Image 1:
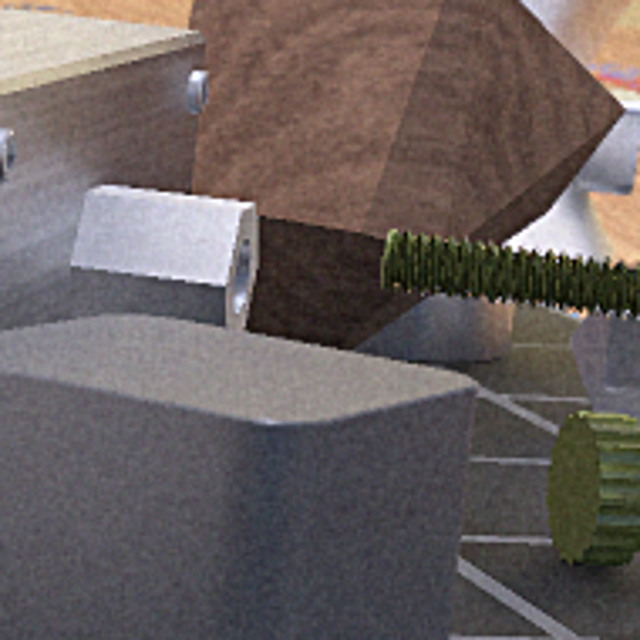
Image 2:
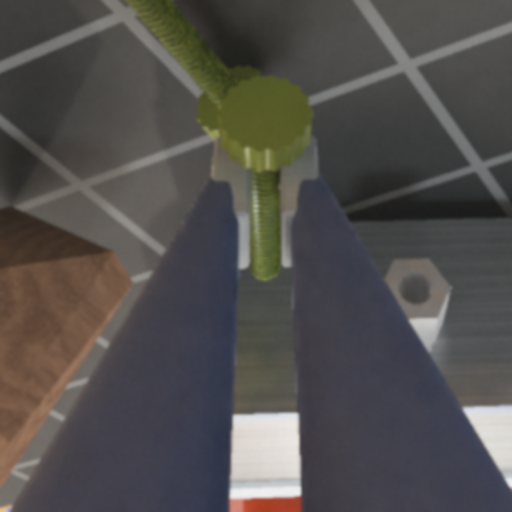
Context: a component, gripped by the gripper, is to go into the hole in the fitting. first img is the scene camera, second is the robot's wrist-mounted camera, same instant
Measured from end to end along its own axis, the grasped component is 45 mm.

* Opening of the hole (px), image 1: (241, 276)
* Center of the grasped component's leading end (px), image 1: (387, 259)
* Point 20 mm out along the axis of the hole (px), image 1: (472, 306)
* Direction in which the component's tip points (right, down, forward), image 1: [-0.97, -0.13, 0.21]
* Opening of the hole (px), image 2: (415, 288)
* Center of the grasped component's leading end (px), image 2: (265, 265)
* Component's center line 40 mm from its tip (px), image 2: (265, 131)
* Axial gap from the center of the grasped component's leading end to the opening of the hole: 8.2 mm
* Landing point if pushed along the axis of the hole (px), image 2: (265, 288)
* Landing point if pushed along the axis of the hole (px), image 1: (300, 248)
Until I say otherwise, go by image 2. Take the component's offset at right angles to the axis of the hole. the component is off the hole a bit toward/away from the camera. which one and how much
toward, 3.4 mm
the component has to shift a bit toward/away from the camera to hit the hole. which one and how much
away, 3.4 mm
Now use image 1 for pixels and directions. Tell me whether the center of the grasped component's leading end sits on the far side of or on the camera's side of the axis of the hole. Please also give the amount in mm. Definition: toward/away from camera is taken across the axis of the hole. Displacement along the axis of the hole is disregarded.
Far side, 28.2 mm
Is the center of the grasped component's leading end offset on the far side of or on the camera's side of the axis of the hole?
Far side
